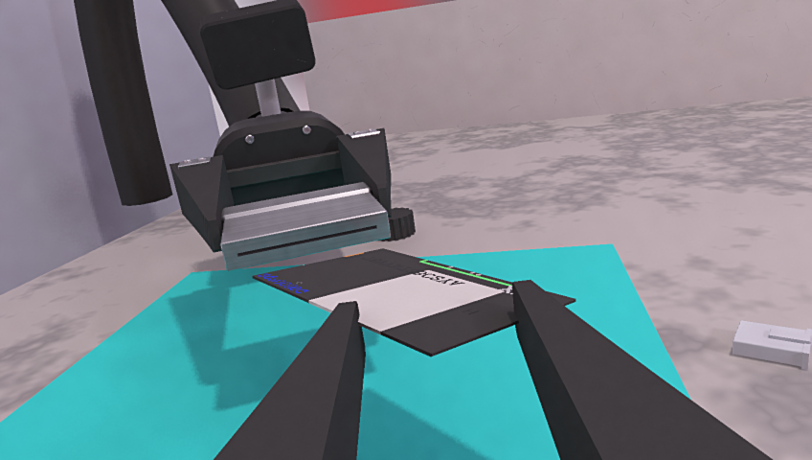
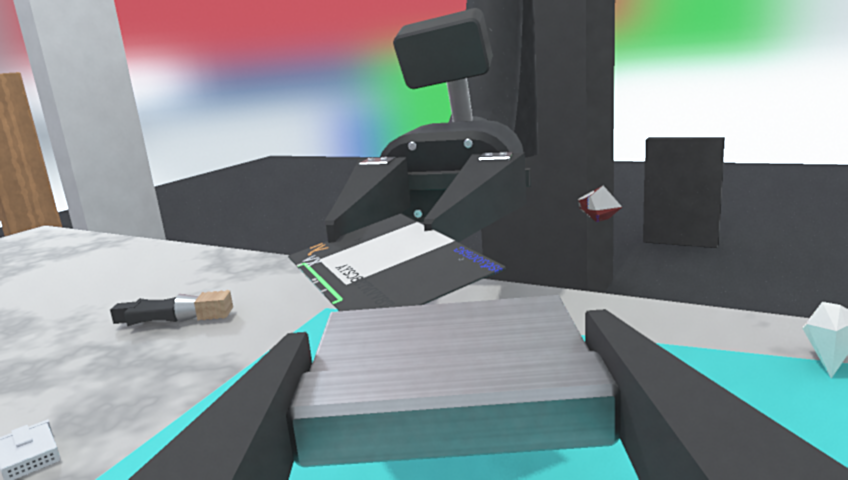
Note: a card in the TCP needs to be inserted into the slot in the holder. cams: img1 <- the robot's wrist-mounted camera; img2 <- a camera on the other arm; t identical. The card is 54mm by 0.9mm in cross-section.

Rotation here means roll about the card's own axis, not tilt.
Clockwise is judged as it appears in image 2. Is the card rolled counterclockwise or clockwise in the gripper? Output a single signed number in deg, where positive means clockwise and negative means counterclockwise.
-8
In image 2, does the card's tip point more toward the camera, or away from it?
Toward
